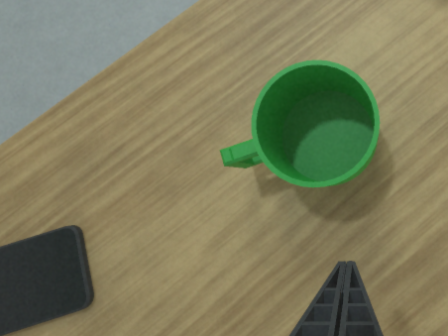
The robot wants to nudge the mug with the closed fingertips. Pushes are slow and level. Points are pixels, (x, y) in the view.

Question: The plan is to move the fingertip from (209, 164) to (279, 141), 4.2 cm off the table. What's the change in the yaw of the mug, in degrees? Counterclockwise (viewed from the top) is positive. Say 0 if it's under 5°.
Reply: 0
